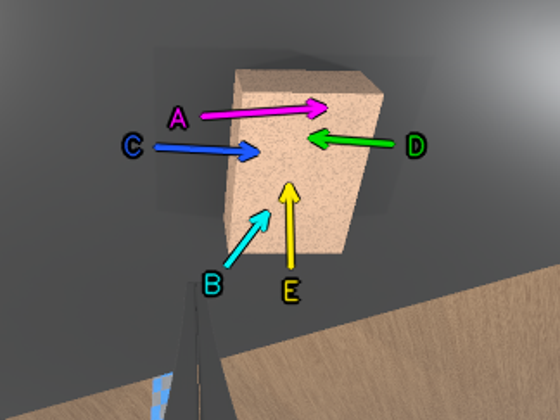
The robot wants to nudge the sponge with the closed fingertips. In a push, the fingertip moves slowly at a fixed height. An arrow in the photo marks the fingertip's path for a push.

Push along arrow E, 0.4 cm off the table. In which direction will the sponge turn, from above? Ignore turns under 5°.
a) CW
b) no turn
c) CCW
b
